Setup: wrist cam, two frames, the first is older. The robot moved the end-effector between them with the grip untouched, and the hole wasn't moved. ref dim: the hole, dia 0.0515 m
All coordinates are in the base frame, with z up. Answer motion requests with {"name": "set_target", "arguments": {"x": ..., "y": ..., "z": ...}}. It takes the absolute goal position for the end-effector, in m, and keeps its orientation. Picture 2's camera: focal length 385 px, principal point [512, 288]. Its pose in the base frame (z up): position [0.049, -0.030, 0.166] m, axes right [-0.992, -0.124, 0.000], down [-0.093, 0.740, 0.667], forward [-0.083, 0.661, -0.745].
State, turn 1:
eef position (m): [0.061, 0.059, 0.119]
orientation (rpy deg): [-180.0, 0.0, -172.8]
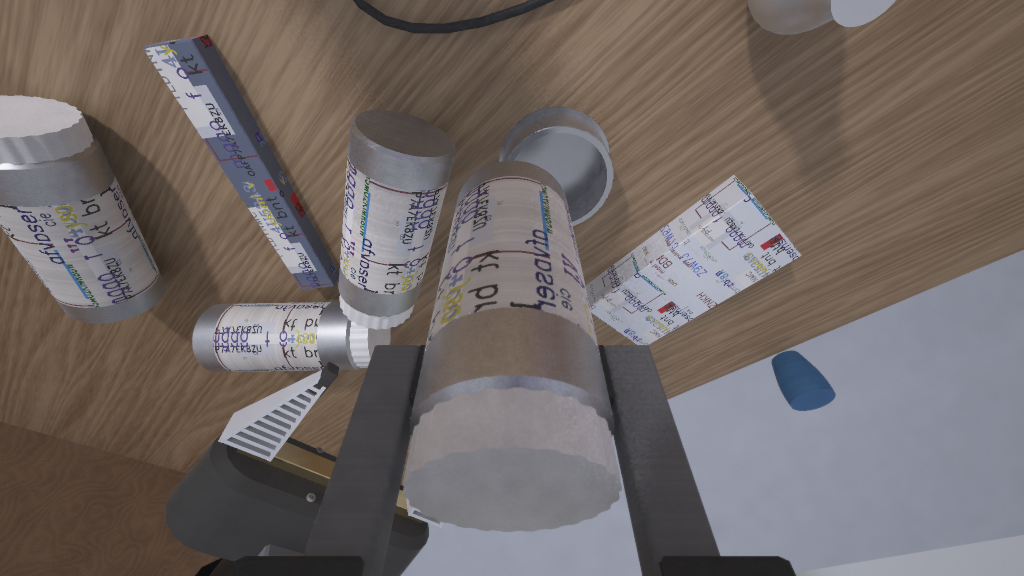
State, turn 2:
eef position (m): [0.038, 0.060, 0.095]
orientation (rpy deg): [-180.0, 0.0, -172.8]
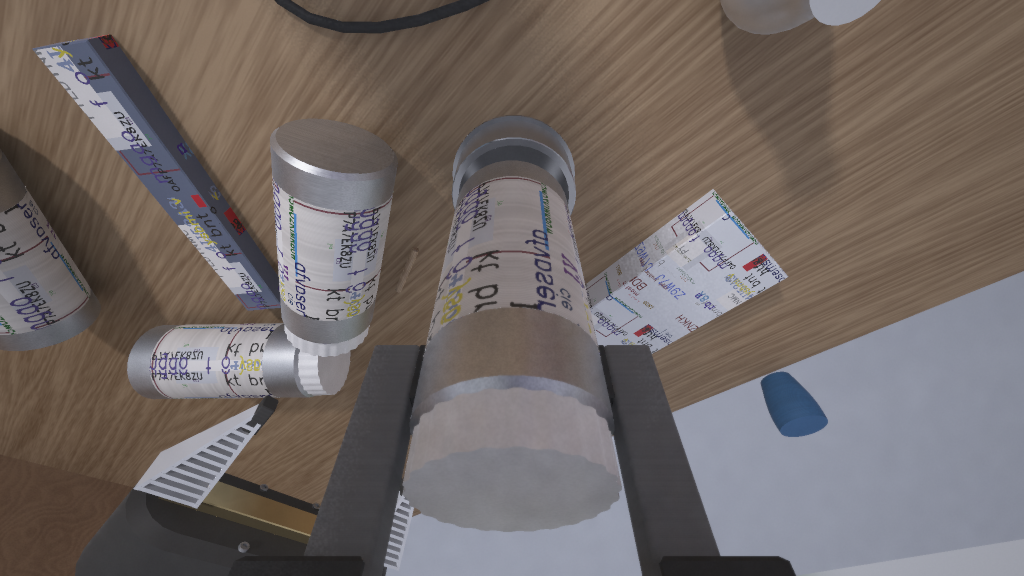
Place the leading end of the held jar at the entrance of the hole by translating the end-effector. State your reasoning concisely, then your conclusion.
Now at [0.038, 0.060, 0.095]
Move by [-0.001, 0.001, -0.012]
x: 0.038 - 0.001 = 0.037
y: 0.060 + 0.001 = 0.061
z: 0.095 - 0.012 = 0.083
Final answer: {"name": "set_target", "arguments": {"x": 0.037, "y": 0.061, "z": 0.083}}
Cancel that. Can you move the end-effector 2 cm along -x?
{"name": "set_target", "arguments": {"x": 0.018, "y": 0.060, "z": 0.095}}
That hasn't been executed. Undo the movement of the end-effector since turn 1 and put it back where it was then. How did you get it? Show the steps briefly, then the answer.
Now at [0.038, 0.060, 0.095]
Move by [0.023, -0.001, 0.024]
x: 0.038 + 0.023 = 0.061
y: 0.060 - 0.001 = 0.059
z: 0.095 + 0.024 = 0.119
Final answer: {"name": "set_target", "arguments": {"x": 0.061, "y": 0.059, "z": 0.119}}
